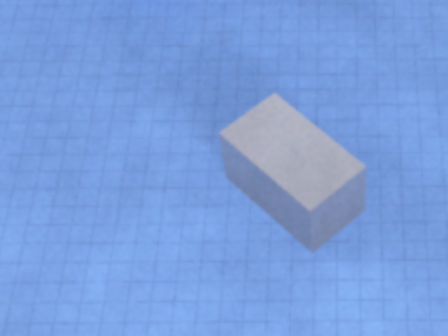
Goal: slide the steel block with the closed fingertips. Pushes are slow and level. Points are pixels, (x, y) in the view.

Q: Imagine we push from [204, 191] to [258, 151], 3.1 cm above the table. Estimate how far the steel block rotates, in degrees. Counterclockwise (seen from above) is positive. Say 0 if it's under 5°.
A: -26

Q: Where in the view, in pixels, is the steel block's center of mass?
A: [293, 172]
